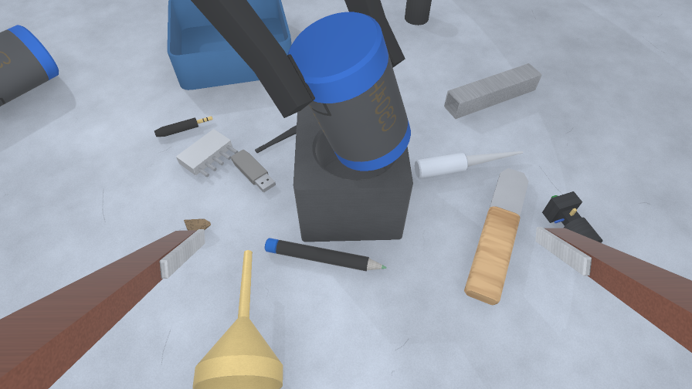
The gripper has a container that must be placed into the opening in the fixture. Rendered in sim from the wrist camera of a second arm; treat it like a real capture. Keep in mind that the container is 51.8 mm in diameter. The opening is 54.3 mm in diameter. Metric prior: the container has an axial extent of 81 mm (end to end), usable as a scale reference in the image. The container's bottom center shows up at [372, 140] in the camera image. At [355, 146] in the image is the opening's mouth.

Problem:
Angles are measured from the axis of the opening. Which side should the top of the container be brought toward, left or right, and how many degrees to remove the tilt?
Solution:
Right, 18°

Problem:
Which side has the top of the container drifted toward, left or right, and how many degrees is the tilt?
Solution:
Left, 18°

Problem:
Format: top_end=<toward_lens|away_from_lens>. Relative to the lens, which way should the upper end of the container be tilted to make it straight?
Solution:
top_end=away_from_lens

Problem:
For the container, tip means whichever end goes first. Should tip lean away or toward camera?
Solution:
toward

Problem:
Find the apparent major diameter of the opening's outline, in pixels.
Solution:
80 px

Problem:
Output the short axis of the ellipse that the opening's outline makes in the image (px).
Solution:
59 px

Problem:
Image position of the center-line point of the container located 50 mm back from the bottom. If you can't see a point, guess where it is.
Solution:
[349, 86]

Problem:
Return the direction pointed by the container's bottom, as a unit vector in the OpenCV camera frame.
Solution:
[0.30, 0.51, 0.80]

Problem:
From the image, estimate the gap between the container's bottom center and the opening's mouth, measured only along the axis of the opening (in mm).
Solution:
7.7 mm

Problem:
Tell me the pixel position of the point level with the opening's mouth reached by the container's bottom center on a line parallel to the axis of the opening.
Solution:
[371, 147]

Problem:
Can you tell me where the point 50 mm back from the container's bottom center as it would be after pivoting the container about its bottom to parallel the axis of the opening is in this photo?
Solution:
[377, 78]

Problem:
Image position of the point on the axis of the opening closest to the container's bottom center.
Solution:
[355, 138]
